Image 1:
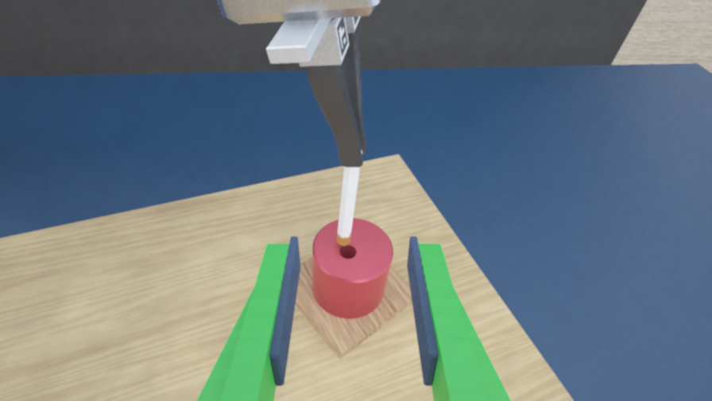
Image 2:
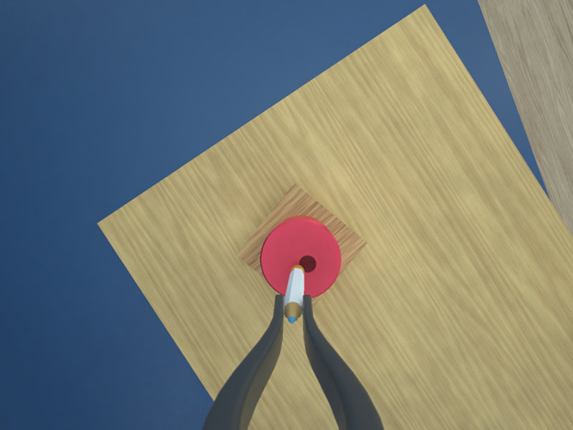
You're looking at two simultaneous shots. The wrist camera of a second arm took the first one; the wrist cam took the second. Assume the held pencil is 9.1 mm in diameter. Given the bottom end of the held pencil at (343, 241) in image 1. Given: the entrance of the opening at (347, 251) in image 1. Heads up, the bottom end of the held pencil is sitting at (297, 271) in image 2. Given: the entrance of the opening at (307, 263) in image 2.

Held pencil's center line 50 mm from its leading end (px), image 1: (349, 189)
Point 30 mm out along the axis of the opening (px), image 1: (351, 223)
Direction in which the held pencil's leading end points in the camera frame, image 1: [-0.09, 0.69, 0.72]
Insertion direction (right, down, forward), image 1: [-0.08, 0.69, 0.72]
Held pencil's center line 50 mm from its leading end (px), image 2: (295, 291)
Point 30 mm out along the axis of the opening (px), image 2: (308, 274)
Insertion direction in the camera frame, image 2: [0.04, -0.04, 1.00]
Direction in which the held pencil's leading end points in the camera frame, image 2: [0.04, -0.02, 1.00]
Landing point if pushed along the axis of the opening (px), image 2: (297, 270)
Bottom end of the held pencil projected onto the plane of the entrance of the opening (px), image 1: (343, 242)
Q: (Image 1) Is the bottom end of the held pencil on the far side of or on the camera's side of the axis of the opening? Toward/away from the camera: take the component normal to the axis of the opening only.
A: Far side
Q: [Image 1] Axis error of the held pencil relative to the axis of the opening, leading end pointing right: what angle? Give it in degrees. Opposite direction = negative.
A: -1
